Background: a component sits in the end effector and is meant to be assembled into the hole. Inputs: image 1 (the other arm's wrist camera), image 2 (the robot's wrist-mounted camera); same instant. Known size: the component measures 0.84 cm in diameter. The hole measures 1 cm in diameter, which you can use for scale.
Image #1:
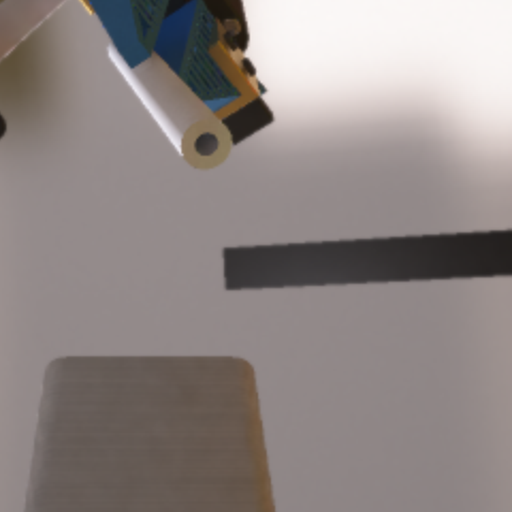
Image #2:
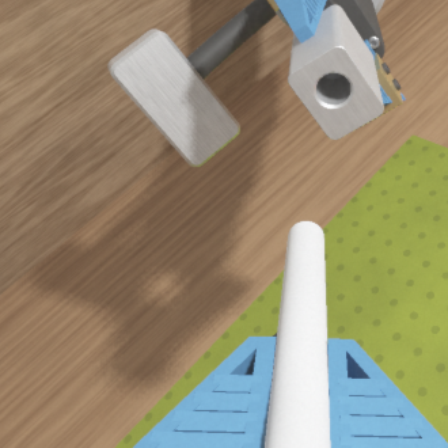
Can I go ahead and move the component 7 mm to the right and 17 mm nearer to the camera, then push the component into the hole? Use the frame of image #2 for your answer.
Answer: Not yet. Swing the component's tail end 14° further from the camera, pivoting on its tip. Then make that move, and slide it straight in.
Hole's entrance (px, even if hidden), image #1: x=135, y=419
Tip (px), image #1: x=206, y=144
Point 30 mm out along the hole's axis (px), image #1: x=137, y=280
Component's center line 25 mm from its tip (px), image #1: x=171, y=103
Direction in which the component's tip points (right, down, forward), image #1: [0.20, 0.31, -0.93]
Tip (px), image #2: x=306, y=238
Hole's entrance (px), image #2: x=333, y=90
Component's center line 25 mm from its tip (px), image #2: x=303, y=291
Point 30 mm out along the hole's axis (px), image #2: x=335, y=140
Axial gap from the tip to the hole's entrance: 45 mm
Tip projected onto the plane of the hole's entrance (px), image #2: x=309, y=144
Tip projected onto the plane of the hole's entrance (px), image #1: x=227, y=315
